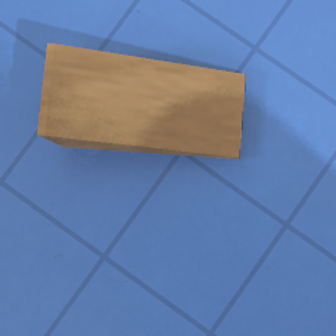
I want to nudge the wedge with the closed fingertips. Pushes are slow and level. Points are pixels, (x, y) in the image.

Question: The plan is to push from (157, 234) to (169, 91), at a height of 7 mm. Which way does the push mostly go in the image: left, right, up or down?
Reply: up

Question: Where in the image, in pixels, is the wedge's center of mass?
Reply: (127, 105)

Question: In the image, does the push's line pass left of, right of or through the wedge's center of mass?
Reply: Right of it

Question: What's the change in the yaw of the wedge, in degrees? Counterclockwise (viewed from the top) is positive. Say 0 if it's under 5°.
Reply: 42
